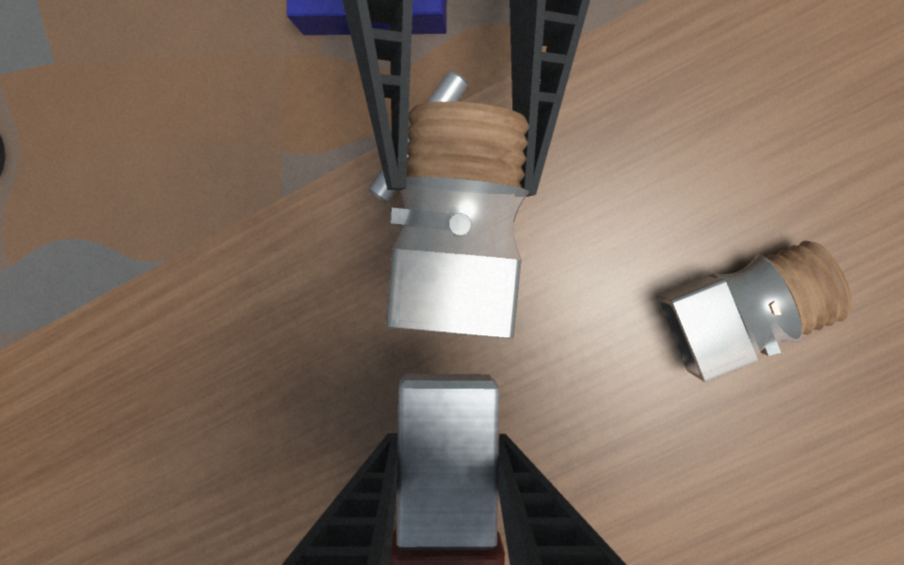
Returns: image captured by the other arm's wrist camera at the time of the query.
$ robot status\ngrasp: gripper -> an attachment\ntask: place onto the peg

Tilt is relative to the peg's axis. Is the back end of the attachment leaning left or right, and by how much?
Right, 4°
